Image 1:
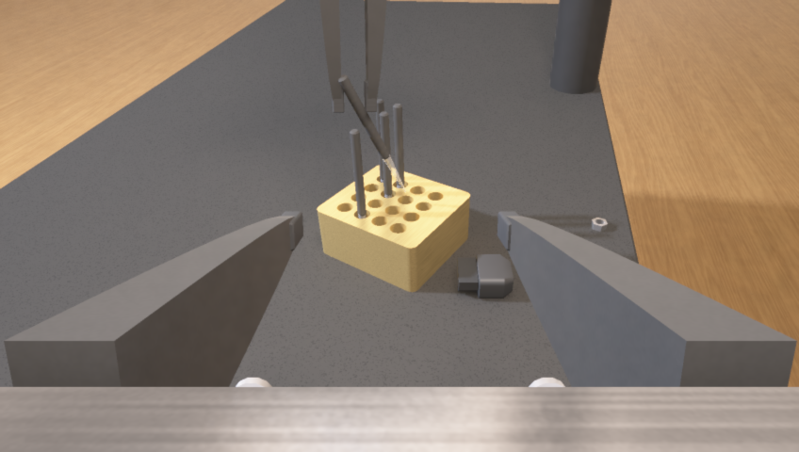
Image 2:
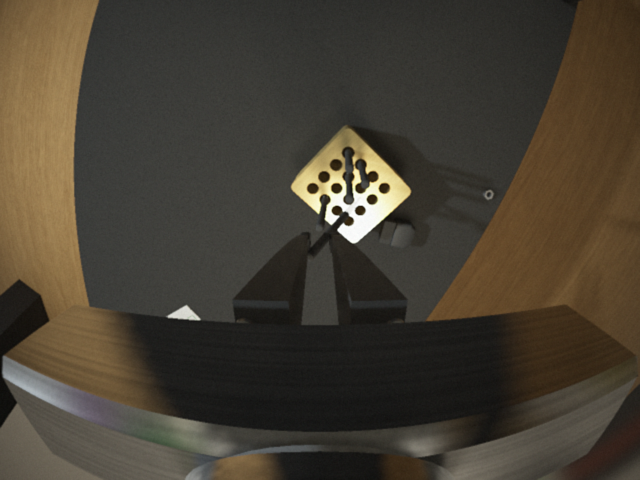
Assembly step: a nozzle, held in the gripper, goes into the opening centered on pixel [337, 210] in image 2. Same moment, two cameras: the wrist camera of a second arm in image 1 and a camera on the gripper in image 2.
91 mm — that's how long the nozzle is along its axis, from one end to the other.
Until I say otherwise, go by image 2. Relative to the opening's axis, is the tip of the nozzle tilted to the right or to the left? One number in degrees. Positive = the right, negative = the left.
22

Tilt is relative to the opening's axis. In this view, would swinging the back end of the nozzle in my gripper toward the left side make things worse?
Yes

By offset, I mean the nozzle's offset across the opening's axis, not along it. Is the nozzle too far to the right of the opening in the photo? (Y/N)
Y

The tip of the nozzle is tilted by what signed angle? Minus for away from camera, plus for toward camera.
+5°

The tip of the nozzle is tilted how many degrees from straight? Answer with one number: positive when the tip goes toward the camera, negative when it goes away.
+5°

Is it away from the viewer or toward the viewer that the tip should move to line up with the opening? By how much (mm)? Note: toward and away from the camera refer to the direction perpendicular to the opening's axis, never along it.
Away, 14.7 mm

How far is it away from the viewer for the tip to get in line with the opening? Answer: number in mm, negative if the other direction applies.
14.7
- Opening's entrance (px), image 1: (379, 220)
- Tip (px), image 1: (405, 191)
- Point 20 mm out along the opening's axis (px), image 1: (378, 194)
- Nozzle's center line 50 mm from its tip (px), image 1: (373, 134)
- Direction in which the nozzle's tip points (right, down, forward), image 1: [0.39, 0.65, 0.66]
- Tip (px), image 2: (360, 197)
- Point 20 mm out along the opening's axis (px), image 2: (336, 219)
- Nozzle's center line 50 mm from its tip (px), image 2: (336, 225)
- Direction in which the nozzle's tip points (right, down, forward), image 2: [0.44, -0.50, 0.74]
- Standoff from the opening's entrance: 9.7 mm
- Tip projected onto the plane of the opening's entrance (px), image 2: (359, 193)
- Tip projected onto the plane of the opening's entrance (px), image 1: (406, 204)

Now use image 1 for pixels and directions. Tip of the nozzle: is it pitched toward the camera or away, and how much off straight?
Away, 9°
